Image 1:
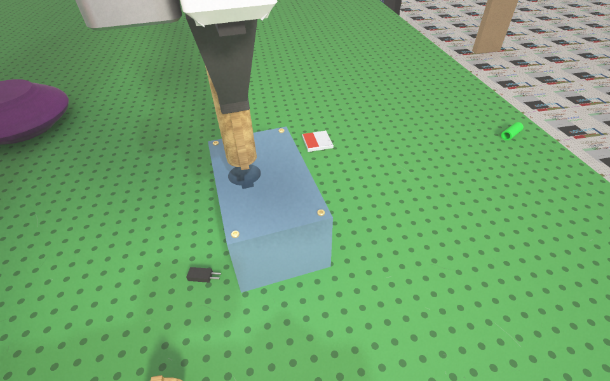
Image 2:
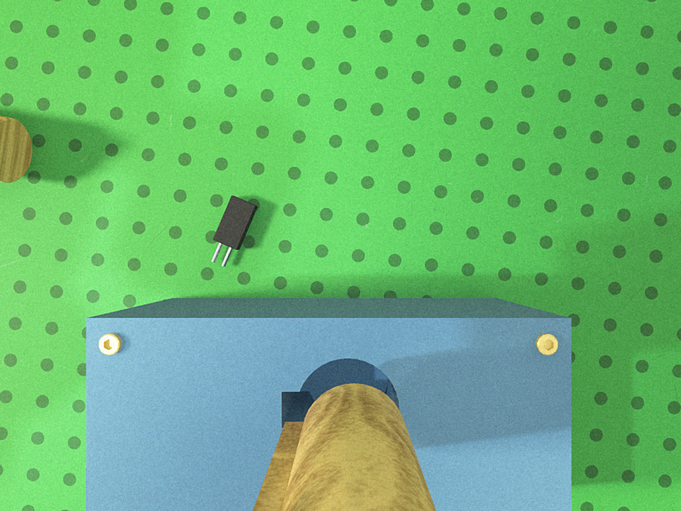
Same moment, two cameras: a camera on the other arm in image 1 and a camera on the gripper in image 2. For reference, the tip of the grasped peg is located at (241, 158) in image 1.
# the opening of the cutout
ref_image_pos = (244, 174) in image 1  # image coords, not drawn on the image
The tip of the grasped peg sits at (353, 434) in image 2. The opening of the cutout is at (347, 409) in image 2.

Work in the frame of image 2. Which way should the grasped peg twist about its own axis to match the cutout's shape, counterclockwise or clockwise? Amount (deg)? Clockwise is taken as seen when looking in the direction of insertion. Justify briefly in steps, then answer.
Across its leading end, its midline runs from (296, 434) to (411, 434)
Matched to the cutout, that would run from (296, 434) to (411, 434)
So it's rolled about 0°
=> 0°
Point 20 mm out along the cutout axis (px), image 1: (239, 150)
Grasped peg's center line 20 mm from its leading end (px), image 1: (237, 132)
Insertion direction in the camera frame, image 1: [0.02, 0.73, 0.68]
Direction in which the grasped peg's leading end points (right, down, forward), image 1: [0.01, 0.73, 0.68]
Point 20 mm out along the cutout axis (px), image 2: (348, 447)
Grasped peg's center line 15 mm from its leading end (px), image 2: (355, 471)
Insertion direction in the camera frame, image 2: [0.00, 0.00, 1.00]
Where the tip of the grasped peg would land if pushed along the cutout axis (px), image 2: (352, 411)
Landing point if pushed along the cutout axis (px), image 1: (244, 173)
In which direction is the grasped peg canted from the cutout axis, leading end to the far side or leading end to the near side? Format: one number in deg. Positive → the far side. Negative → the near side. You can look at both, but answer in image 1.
0
